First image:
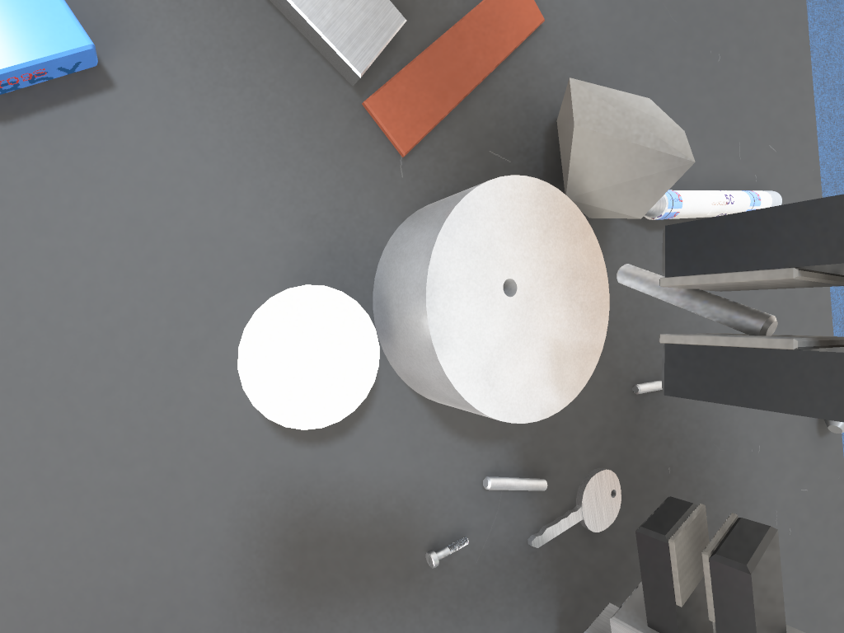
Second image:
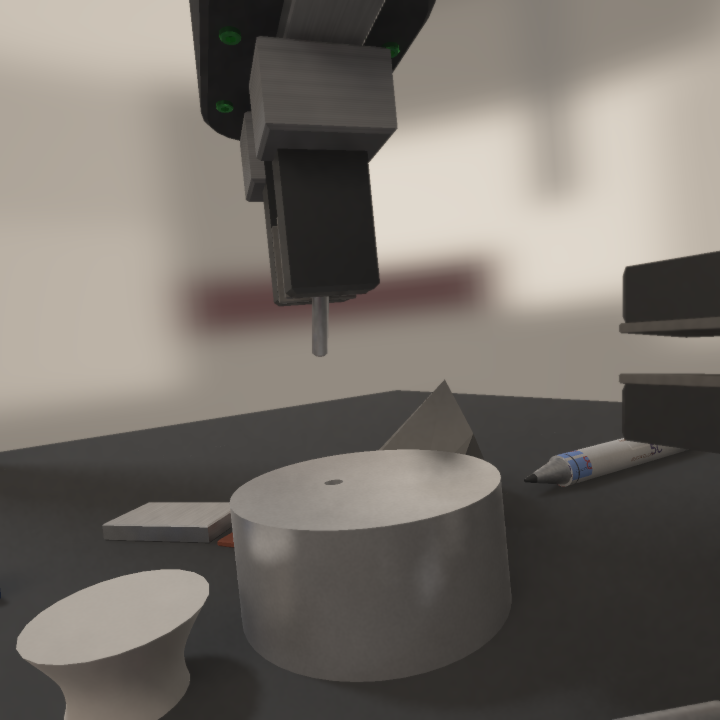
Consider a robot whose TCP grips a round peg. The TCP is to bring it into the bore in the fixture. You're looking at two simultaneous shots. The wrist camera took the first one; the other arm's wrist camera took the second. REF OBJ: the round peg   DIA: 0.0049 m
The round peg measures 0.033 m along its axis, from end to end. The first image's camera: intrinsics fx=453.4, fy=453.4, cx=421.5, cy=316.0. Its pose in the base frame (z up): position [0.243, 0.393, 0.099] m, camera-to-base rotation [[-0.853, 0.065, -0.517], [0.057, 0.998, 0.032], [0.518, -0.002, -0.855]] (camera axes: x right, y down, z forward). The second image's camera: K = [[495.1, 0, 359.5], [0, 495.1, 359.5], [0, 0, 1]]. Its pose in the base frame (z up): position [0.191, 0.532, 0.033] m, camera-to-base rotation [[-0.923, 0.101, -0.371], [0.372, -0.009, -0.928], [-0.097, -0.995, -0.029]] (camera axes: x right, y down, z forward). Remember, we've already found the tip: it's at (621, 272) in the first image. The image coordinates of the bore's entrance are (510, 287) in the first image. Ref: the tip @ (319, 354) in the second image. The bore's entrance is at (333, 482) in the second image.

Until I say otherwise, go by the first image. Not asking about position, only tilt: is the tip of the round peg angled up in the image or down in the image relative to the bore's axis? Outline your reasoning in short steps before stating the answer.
Tip at (621, 272)
30 mm back along its center line: (755, 323)
If it were straight, that would be at (769, 258)
The difference has a component of 63.7 px down in the image
At about 5.42 px/mm, that's 63.7 / 5.42 = 11.8 mm
Its tail end leans asin(11.8 / 30) = 23° that way, so its tip points up in the image
Final answer: Up
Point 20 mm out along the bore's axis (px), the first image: (560, 283)
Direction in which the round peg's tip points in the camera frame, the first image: [-0.49, -0.39, 0.78]
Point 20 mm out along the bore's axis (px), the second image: (327, 416)
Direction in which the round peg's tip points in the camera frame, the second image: [-0.04, 0.92, 0.40]
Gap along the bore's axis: 38.8 mm
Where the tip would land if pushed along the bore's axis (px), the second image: (332, 481)
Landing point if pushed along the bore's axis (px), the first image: (510, 283)
